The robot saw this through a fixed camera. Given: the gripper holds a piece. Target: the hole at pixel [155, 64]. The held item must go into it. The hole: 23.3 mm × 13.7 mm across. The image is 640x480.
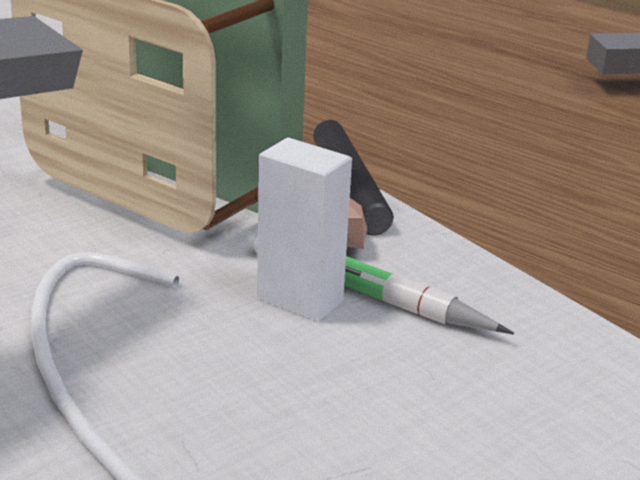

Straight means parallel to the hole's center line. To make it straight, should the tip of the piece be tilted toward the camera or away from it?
The tip should be tilted 4° toward the camera.

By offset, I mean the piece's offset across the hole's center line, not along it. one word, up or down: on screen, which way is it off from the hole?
up

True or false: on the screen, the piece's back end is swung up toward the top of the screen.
True

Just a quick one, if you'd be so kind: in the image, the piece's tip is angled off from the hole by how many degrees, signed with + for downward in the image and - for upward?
+9°

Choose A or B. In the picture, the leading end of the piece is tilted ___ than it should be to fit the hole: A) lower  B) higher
A

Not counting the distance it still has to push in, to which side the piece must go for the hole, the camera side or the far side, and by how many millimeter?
To the far side, 8.0 mm.

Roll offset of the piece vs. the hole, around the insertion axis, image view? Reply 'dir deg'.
cw 14

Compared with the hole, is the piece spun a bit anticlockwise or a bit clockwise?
clockwise
